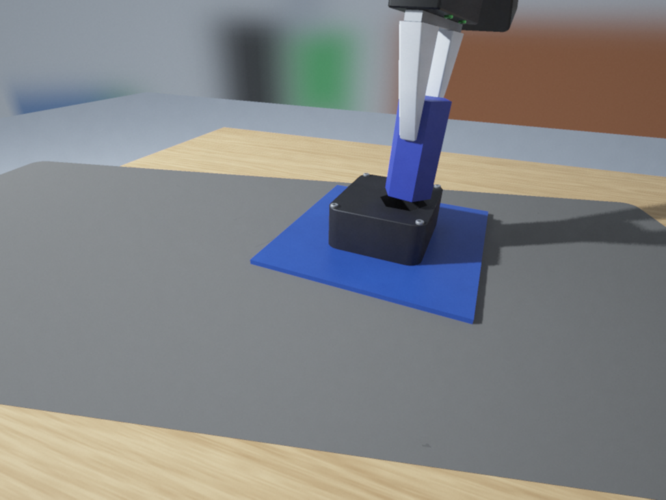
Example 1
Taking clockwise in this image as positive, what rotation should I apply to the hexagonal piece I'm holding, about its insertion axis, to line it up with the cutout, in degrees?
-7.6°

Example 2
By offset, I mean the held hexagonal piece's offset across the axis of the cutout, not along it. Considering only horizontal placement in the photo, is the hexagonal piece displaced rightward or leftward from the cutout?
It's displaced rightward.

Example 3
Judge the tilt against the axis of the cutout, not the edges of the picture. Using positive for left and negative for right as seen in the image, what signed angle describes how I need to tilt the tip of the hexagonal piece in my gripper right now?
-2.5°

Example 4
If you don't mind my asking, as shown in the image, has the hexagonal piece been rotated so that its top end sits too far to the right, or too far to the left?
Its top end sits 2.5° too far to the right.

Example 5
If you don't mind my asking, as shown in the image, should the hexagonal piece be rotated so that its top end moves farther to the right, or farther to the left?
Its top end should move 2.5° farther to the left.

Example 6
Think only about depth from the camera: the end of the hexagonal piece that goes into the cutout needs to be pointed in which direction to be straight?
Away from the camera

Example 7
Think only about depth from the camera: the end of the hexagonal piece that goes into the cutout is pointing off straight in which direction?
Toward the camera

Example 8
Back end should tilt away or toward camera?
toward
